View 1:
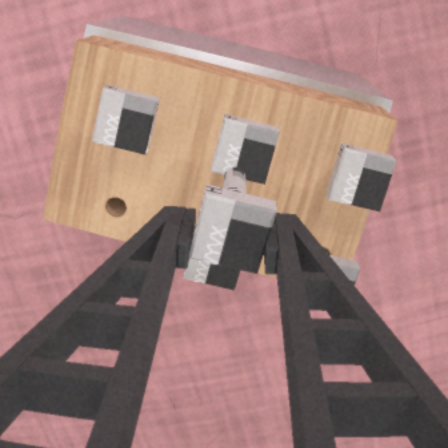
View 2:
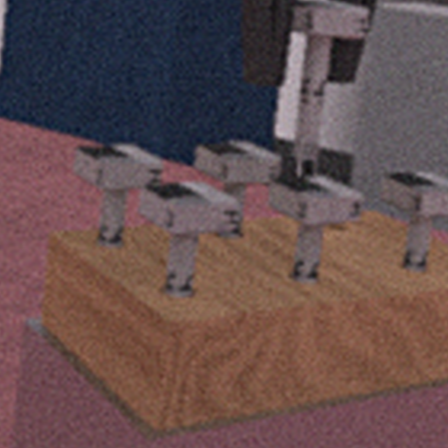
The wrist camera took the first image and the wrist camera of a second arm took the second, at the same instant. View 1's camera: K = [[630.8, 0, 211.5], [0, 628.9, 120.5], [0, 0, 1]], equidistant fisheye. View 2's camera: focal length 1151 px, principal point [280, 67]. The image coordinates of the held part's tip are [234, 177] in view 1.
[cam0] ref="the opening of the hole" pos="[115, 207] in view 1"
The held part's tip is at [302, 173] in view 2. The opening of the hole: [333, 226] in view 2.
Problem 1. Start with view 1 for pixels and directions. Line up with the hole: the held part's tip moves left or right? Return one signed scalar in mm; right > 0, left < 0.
-24.3

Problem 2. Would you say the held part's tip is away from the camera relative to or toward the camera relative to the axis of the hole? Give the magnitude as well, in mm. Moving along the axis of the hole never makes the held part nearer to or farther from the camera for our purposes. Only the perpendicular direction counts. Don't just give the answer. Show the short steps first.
View 1: tip at [234, 177], hole at [115, 207]
View 2: tip at [302, 173], hole at [333, 226]
Let g be the gap along the axis, d the offset away from view 1's camera, and s the offset to the right in view 1
s ≈ 24.3 mm
In view 1 it looks -18.9 mm out along the axis: 0.39 g + 0.9 d - 0.17 s = -18.9
In view 2 it looks 9.1 mm out along the axis: 0.96 g + 0.23 d - 0.15 s = 9.1
Solving: g = 19.2 mm, d = -24.7 mm
Answer: Toward, 24.7 mm

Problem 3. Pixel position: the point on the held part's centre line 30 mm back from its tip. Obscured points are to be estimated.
[232, 229]

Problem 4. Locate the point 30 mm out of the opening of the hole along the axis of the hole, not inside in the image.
[88, 254]

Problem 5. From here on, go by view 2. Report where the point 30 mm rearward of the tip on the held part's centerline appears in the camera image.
[320, 18]

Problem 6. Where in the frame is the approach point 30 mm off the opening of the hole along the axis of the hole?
[351, 94]

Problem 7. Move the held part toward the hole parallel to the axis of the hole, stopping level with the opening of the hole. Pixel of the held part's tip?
[290, 267]

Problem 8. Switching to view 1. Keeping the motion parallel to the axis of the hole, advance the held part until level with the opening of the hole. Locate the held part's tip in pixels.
[236, 155]

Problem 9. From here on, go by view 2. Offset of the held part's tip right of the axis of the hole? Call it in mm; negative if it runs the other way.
-7.7

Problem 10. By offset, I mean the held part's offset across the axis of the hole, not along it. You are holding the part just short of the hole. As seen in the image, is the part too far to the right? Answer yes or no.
No
